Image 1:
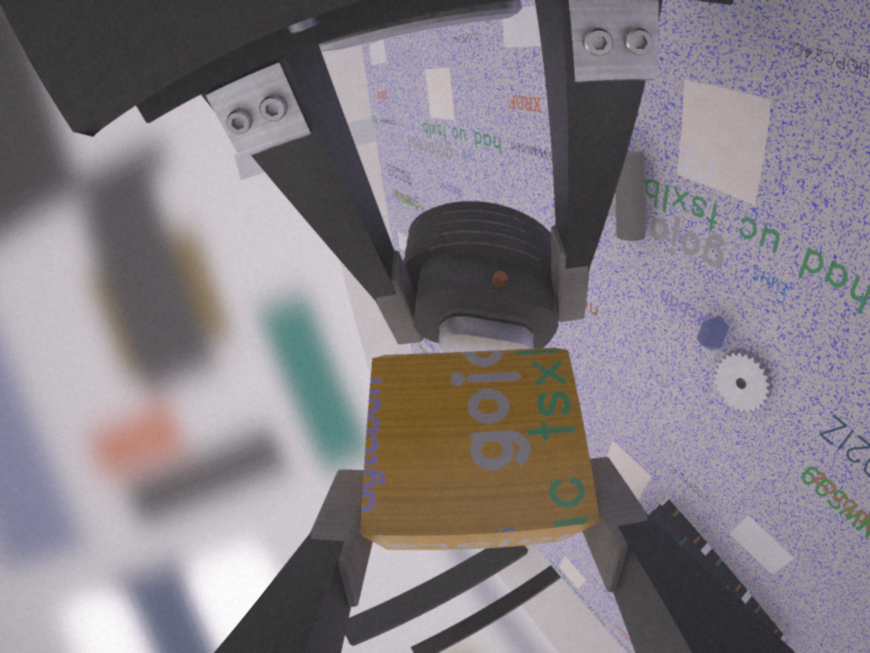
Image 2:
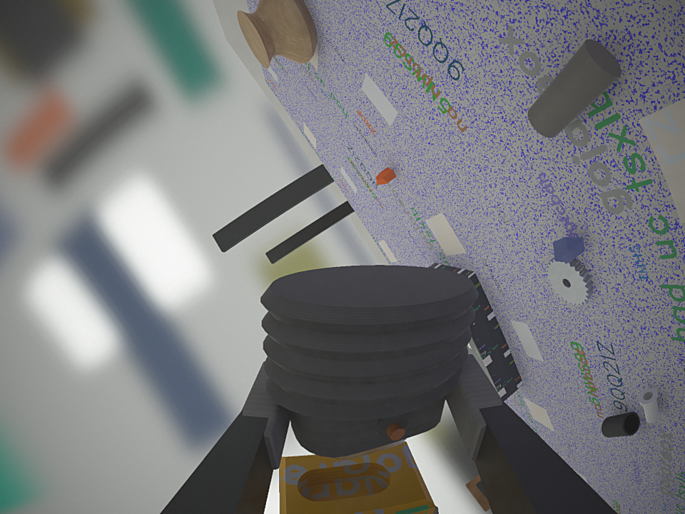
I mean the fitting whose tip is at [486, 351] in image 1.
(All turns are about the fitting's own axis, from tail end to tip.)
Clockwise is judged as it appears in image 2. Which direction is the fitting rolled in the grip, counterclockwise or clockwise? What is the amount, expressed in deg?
counterclockwise, 23°
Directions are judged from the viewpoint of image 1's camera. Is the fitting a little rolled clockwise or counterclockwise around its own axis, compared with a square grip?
clockwise
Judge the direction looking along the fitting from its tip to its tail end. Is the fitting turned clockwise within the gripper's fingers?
yes
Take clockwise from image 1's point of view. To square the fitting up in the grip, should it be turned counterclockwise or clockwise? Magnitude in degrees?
counterclockwise, 23°
